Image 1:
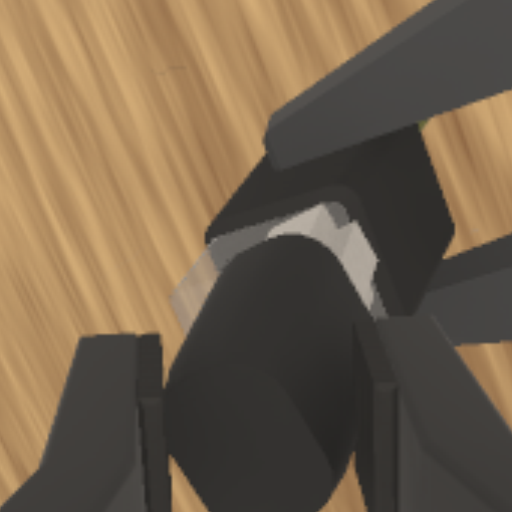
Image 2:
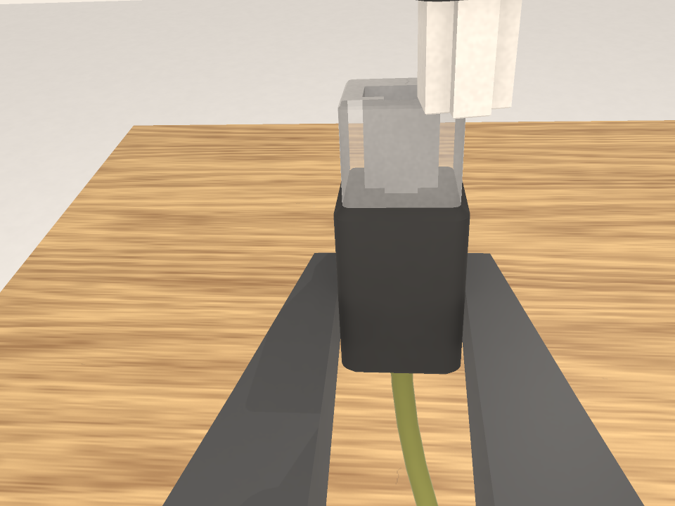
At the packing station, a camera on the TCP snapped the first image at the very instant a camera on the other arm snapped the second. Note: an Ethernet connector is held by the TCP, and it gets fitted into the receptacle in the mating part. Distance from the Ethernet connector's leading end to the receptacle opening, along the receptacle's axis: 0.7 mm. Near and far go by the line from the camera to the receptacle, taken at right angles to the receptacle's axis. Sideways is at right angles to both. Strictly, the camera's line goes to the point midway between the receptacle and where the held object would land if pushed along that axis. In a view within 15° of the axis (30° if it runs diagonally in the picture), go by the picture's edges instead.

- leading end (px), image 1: (323, 260)
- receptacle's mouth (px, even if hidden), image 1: (264, 347)
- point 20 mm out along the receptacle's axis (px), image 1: (210, 433)
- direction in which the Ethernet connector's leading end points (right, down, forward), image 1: [0.22, -0.53, 0.82]
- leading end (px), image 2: (462, 103)
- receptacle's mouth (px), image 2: (401, 90)
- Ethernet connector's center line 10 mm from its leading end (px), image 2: (466, 28)
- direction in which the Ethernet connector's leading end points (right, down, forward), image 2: [0.07, 0.82, 0.57]
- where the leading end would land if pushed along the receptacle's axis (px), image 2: (462, 108)
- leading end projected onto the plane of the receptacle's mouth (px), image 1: (324, 257)
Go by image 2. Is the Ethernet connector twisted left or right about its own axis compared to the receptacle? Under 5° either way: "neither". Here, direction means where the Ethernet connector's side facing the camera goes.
right
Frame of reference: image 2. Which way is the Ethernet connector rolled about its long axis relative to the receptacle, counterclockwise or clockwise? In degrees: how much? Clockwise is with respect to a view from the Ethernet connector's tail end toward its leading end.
counterclockwise, 8°
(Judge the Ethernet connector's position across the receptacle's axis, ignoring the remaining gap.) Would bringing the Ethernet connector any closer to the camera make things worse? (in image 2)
Yes
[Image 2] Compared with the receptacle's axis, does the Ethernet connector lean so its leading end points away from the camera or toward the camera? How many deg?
away, 6°
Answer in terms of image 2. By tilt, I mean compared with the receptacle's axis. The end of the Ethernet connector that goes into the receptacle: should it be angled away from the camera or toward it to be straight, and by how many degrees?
Toward the camera, 6°
